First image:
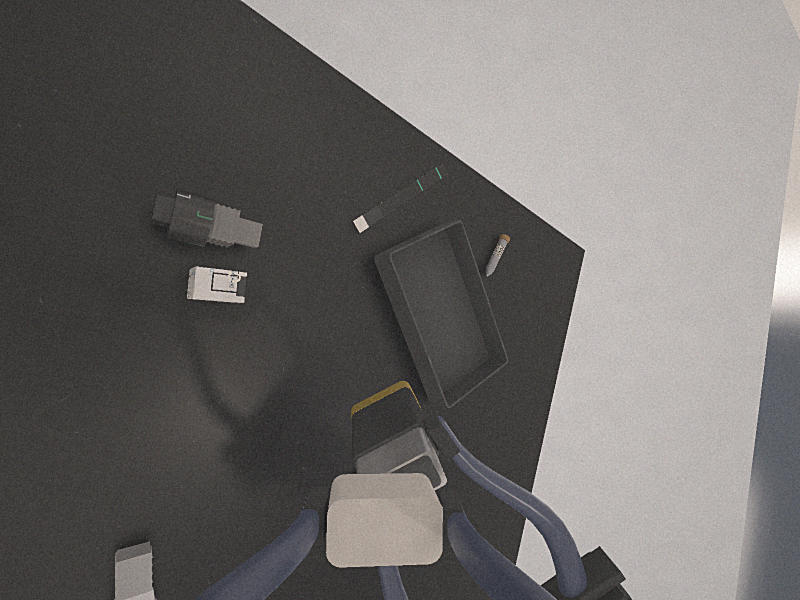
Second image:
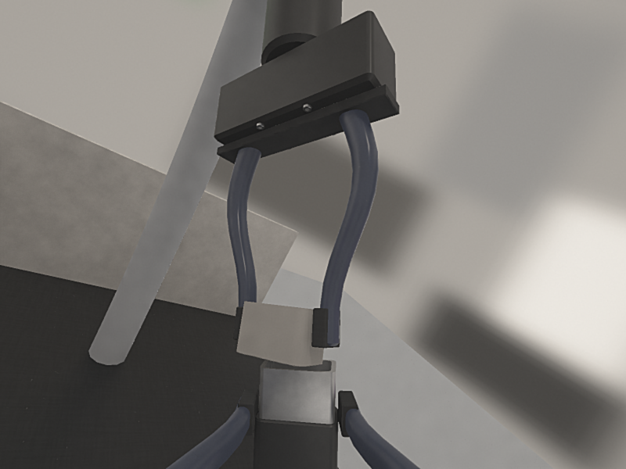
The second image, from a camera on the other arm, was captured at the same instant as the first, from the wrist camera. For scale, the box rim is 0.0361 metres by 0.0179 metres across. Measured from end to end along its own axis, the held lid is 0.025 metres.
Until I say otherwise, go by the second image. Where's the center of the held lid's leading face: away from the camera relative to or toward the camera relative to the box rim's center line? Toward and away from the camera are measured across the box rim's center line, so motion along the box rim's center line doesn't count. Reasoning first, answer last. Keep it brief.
The second image: leading end at [278, 357], box rim at [299, 364]
The first image: leading end at [381, 502], box rim at [402, 485]
Let g be the gap along the axis, d the offset away from the second image's camera, and s the offset to the right in the second image
s ≈ -10.4 mm
In the second image it looks 2.8 mm out along the axis: 0.95 g + 0.32 d + 0.01 s = 2.8
In the first image it looks 4.0 mm out along the axis: 0.54 g - 0.77 d - 0.34 s = 4.0
Solving: g = 2.6 mm, d = 1.2 mm
So: away
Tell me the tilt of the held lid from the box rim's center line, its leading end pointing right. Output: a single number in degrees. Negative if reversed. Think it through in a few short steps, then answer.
Leading end at [278, 357]
20 mm back along its center line: [283, 316]
If it were straight, that would be at [279, 316]
The difference has a component of 3.9 px right
At about 1.99 px/mm, that's 3.9 / 1.99 = 2.0 mm
Its back end leans asin(2.0 / 20) = 6° that way, so its leading end points left
So: -6
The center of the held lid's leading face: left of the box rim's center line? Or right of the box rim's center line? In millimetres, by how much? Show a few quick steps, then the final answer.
Leading end at [278, 357], box rim at [299, 364]
Gap along the axis ≈ 2.7 mm
Pushed straight on, it lands at [278, 363]
Its miss has a component of 21.0 px left
Scale that way ≈ 2.02 px/mm
Offset = 21.0 / 2.02 = 10.4 mm
So: left, 10.4 mm
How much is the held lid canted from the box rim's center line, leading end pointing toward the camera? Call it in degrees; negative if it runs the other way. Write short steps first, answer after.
If it were straight, the held lid would be seen about 73° from end-on
It's seen about 82° from end-on
Its back end leans 82 - 73 = 9° away from the camera, so its leading end points toward the camera
So: +9
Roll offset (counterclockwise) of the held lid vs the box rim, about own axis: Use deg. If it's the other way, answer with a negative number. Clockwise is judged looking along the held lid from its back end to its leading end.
-29
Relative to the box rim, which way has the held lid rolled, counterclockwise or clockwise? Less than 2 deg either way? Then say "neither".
clockwise
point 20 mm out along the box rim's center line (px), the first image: [409, 516]
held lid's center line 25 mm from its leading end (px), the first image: [385, 531]
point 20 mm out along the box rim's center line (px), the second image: [300, 323]
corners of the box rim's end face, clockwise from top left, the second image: [267, 356], [336, 360], [335, 372], [258, 368]
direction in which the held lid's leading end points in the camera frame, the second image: [-0.11, 0.97, -0.22]
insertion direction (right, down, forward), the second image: [-0.03, 1.00, -0.06]
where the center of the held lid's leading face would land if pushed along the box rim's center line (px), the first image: [380, 498]
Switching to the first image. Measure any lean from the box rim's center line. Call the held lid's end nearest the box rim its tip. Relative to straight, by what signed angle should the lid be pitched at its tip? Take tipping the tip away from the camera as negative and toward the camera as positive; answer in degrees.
+11°
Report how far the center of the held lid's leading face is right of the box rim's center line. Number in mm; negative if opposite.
-9.8
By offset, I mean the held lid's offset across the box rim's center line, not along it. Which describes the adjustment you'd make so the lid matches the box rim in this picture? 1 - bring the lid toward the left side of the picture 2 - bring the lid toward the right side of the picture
2
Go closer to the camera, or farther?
Closer.
